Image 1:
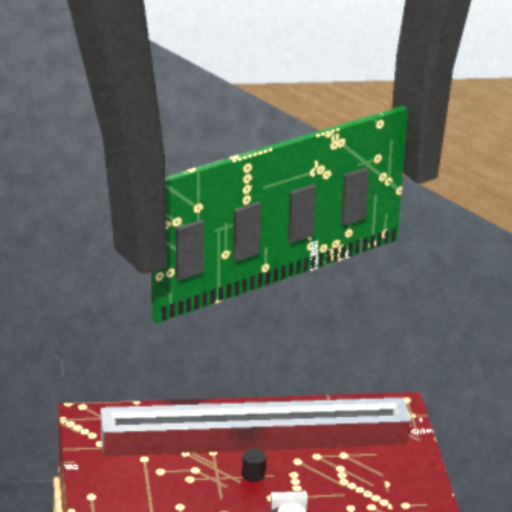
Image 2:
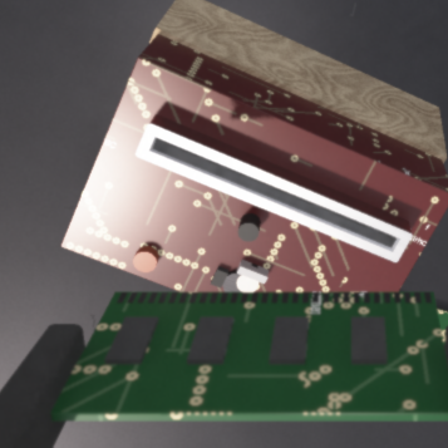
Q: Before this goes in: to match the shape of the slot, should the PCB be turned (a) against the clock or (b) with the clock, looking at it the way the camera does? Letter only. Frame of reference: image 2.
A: b
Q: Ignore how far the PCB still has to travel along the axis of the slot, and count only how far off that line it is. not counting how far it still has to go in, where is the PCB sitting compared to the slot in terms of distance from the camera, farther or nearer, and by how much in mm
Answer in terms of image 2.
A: farther, 2.4 mm
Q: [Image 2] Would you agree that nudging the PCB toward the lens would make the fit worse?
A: No
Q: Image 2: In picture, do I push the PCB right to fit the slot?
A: No
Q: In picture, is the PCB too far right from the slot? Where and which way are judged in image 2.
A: Yes
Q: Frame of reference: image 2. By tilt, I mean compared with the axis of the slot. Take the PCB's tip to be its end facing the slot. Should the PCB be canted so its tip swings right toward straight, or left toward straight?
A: Left
